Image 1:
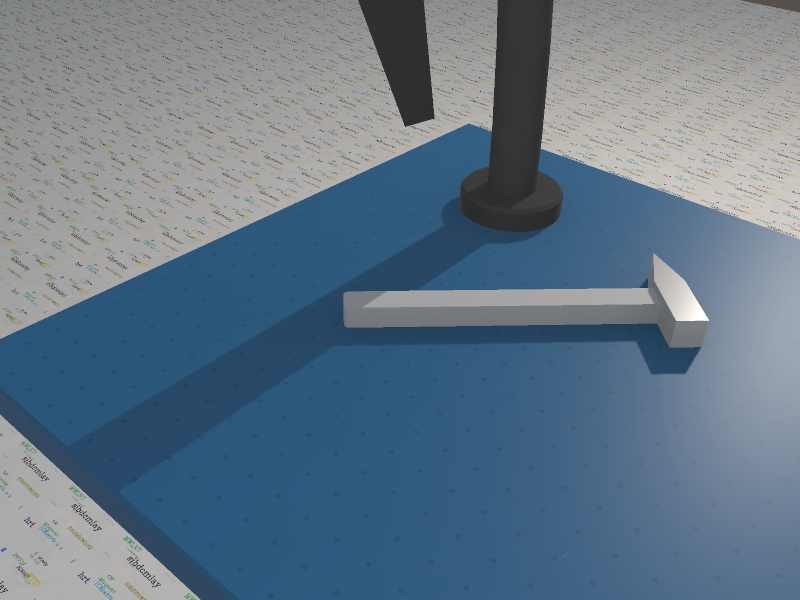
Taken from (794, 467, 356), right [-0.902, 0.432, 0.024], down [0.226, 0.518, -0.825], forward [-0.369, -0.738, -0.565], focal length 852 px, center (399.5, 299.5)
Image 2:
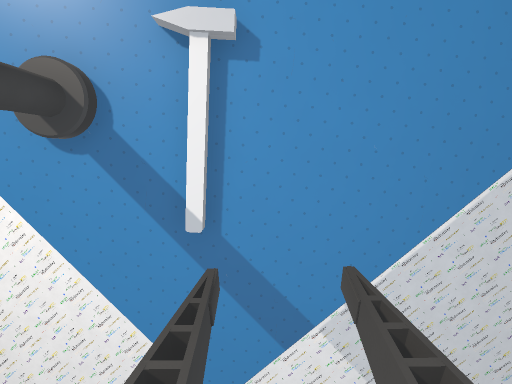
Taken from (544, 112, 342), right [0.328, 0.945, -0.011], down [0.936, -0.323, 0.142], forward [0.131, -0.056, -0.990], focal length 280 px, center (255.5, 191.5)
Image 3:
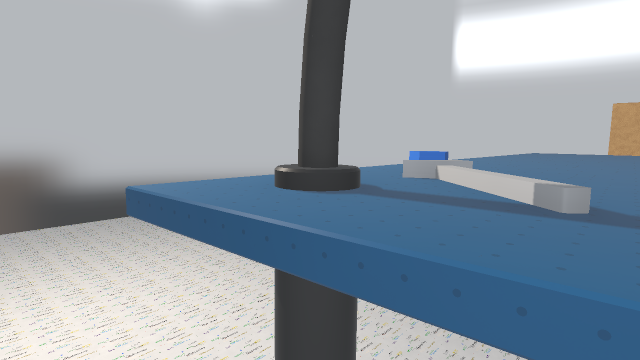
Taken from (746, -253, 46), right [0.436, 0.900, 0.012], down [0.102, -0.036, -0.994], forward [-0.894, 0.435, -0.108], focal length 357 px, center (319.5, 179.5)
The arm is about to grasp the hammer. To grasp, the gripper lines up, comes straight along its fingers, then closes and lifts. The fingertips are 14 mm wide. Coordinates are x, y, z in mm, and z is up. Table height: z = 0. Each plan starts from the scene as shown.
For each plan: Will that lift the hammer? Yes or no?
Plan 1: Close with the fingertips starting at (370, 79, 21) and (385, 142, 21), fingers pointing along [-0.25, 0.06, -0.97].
No
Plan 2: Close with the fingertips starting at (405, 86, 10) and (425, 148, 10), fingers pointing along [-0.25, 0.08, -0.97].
No
